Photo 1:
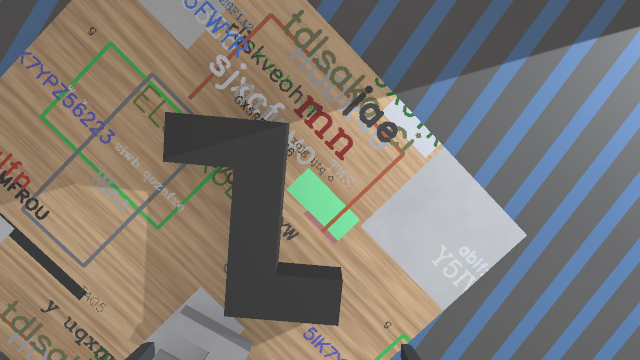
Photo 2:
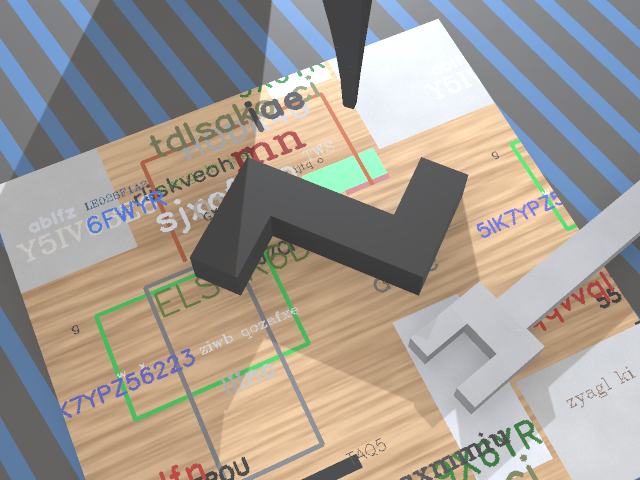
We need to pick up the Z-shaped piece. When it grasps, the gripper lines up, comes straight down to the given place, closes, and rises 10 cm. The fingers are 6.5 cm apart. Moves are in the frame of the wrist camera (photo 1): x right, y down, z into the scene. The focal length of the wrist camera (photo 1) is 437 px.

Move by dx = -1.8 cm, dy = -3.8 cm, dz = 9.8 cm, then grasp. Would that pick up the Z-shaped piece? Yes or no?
No

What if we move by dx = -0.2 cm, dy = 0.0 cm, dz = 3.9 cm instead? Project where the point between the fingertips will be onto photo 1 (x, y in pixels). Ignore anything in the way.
(281, 305)

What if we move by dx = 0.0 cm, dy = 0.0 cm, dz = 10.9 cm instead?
(298, 267)

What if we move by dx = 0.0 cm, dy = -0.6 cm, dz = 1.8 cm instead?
(283, 307)

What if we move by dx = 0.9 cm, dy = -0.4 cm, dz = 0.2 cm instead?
(313, 332)
